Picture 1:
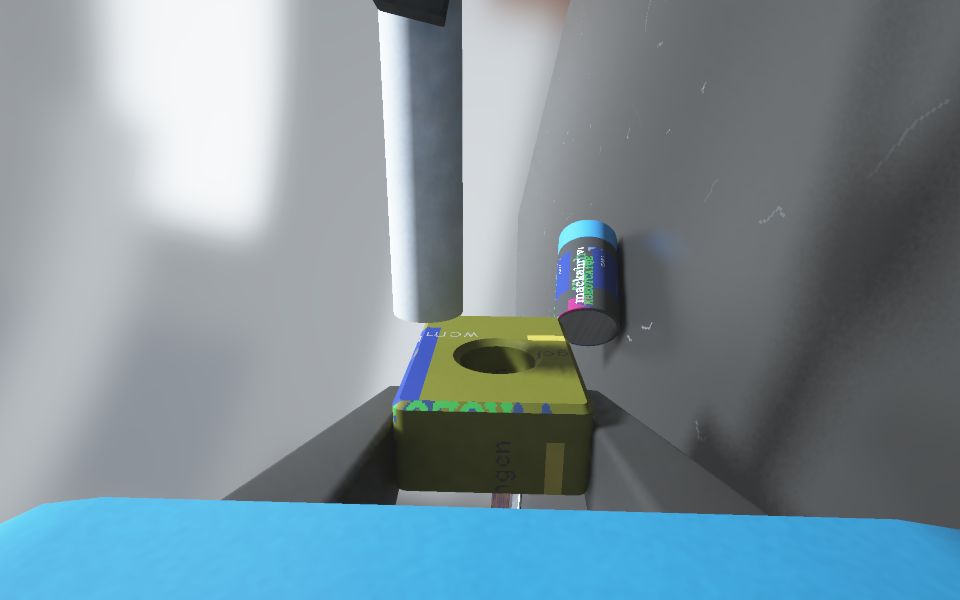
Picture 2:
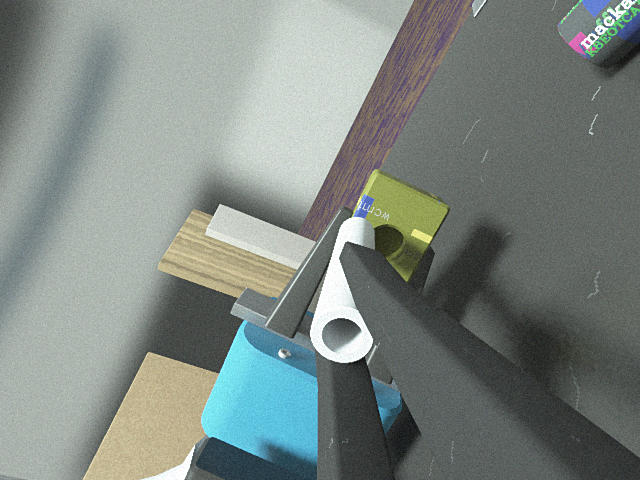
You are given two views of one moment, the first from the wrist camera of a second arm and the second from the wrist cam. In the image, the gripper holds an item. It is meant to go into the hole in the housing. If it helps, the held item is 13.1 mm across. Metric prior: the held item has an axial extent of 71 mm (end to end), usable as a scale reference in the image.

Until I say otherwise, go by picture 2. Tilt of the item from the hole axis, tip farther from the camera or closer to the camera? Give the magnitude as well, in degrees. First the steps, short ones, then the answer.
If it were straight, the item would be seen about 16° from end-on
It's seen about 17° from end-on
Its back end leans 17 - 16 = 1° farther from the camera, so its tip points closer to the camera
Final answer: Closer, 1°

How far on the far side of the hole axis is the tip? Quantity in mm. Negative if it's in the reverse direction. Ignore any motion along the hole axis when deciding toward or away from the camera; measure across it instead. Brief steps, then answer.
Picture 2: tip at [356, 234], hole at [386, 245]
Picture 1: tip at [428, 310], hole at [497, 354]
Let g be the gap along the axis, d the offset away from picture 2's camera, and s the offset to the right in picture 2
s ≈ -11.2 mm
In picture 2 it looks -5.5 mm out along the axis: 0.3 g + 0.95 d + 0.11 s = -5.5
In picture 1 it looks 8.0 mm out along the axis: 0.92 g - 0.35 d + 0.19 s = 8.0
Solving: g = 8.3 mm, d = -7.1 mm
Final answer: -7.1

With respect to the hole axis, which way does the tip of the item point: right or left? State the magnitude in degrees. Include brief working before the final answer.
Tip at [356, 234]
50 mm back along its center line: [348, 292]
If it were straight, that would be at [350, 287]
The difference has a component of 2.1 px left
At about 3.99 px/mm, that's 2.1 / 3.99 = 0.5 mm
Its back end leans asin(0.5 / 50) = 1° that way, so its tip points right
Final answer: Right, 1°
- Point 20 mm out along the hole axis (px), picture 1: [499, 252]
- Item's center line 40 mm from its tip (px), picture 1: [422, 81]
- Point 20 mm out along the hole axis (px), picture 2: [389, 262]
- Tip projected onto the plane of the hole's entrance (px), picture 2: [357, 228]
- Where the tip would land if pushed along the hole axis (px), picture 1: [429, 350]

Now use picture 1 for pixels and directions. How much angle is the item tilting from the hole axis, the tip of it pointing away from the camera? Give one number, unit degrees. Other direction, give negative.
1
